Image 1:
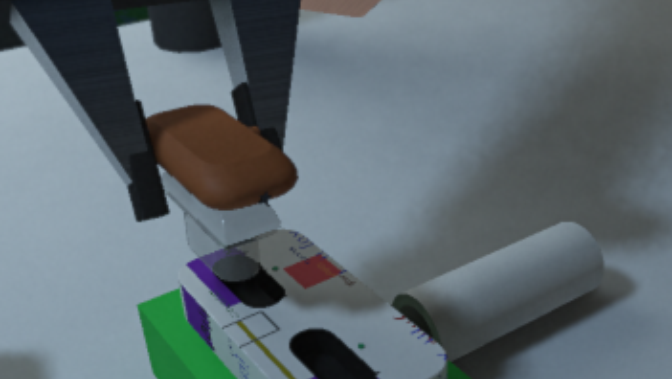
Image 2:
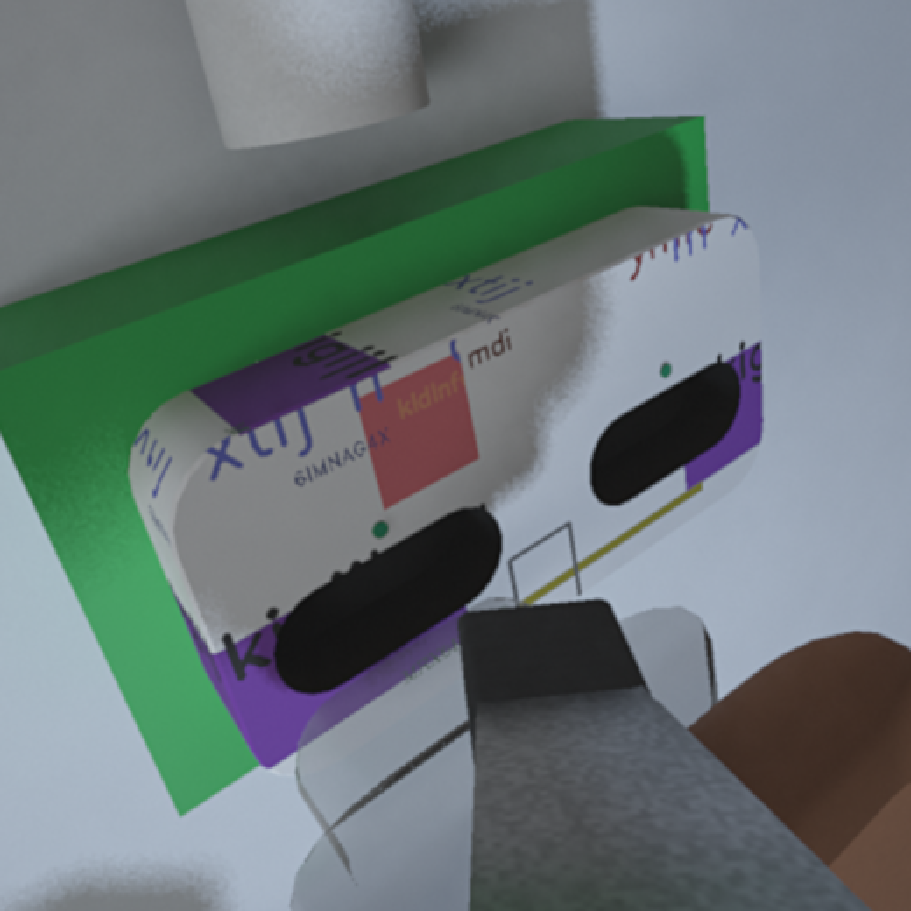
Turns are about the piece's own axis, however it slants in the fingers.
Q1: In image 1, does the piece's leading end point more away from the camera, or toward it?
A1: Away
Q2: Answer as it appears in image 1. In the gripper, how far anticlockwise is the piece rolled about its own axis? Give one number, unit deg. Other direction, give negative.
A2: +7.8
